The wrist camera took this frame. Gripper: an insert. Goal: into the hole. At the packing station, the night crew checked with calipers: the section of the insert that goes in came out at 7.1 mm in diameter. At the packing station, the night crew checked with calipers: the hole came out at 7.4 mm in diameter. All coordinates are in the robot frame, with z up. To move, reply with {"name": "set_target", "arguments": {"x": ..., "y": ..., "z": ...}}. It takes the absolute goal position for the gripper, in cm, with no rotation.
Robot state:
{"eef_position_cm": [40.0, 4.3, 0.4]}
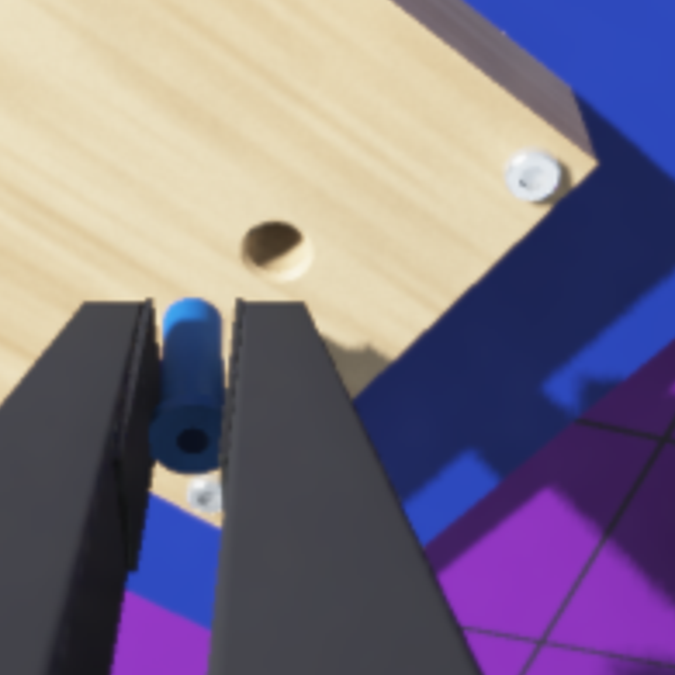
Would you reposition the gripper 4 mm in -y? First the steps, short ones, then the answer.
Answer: Now at [40.0, 4.3, 0.4]
Move by [0.0, -0.4, 0.0]
x: 40.0 + 0.0 = 40.0
y: 4.3 - 0.4 = 3.9
z: 0.4 + 0.0 = 0.4
So: {"name": "set_target", "arguments": {"x": 40.0, "y": 3.9, "z": 0.4}}
